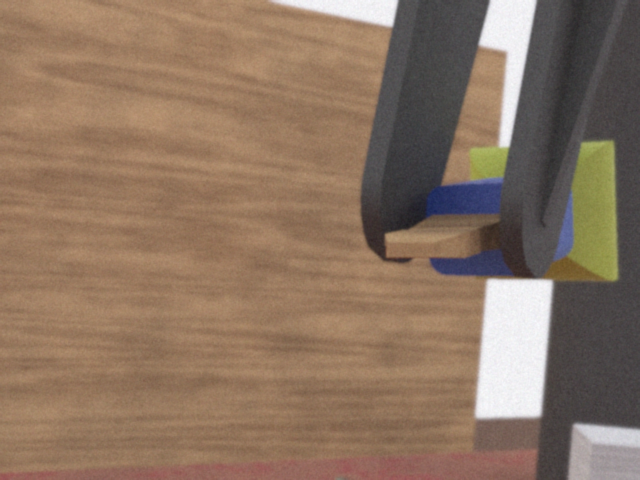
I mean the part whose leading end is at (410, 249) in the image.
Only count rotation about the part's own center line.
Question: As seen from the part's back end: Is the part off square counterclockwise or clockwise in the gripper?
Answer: Clockwise

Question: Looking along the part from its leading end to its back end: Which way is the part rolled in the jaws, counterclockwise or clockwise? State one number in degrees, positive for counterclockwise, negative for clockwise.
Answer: +6

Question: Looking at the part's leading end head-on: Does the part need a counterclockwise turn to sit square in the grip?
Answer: No

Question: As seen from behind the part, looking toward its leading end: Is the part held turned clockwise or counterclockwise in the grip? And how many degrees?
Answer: Clockwise, 6°
